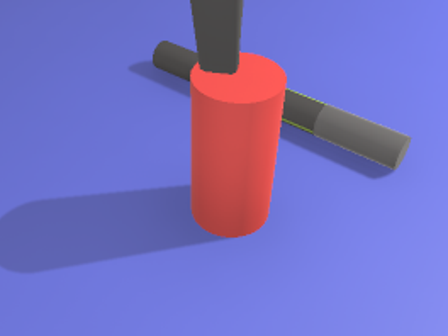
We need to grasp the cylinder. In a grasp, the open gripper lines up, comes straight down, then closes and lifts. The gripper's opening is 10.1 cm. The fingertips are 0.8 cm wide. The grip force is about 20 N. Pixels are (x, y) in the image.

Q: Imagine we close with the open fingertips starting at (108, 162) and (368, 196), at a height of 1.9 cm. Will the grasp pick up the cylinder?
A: Yes
